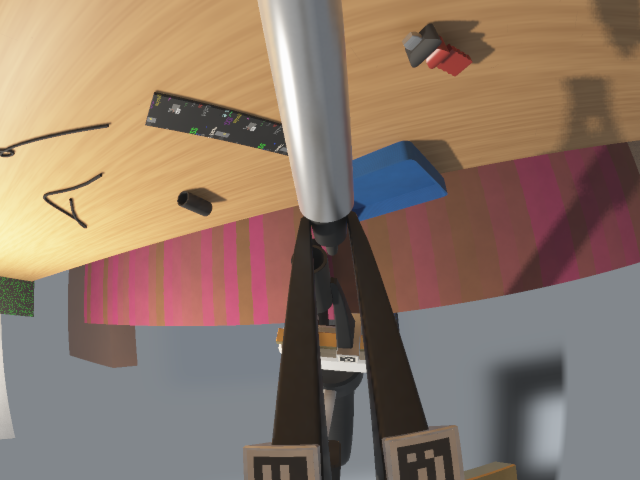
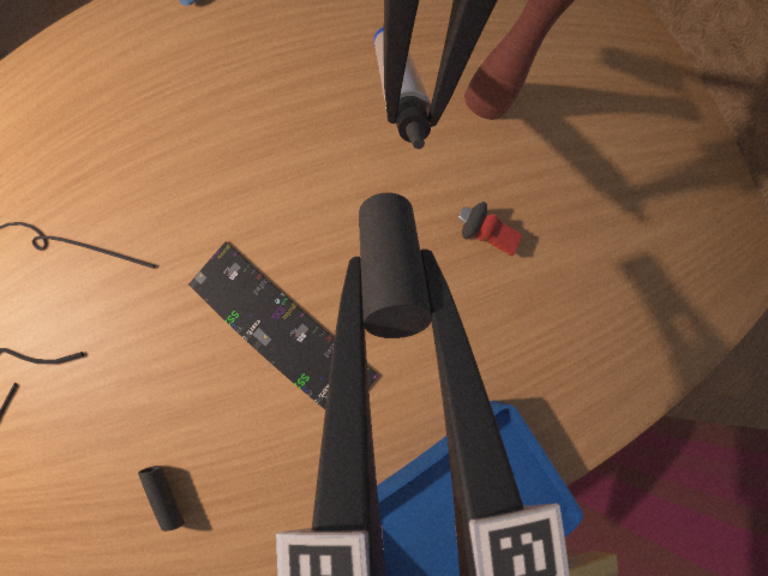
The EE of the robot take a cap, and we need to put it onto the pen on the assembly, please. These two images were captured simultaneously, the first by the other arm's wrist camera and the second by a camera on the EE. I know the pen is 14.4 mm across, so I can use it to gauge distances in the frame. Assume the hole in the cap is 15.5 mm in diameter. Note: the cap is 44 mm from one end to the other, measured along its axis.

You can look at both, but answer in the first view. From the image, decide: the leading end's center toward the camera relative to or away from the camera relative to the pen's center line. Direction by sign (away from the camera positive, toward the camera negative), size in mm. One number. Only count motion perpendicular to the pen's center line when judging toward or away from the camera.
16
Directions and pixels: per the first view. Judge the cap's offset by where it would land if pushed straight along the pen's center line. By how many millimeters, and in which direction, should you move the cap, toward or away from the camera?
16 mm toward the camera
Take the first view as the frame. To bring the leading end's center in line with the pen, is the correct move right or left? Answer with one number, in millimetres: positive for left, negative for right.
-11
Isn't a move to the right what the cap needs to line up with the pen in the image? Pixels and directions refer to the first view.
Yes
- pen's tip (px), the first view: (332, 251)
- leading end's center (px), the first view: (309, 258)
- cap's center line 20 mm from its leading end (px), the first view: (313, 279)
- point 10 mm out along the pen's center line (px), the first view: (334, 264)
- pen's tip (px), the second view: (418, 144)
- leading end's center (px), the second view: (385, 212)
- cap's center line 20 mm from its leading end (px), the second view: (390, 256)
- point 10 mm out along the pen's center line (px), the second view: (422, 159)
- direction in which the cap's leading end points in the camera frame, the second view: [-0.07, -0.82, 0.57]
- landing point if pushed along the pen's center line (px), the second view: (381, 173)
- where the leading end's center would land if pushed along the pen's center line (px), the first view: (302, 229)
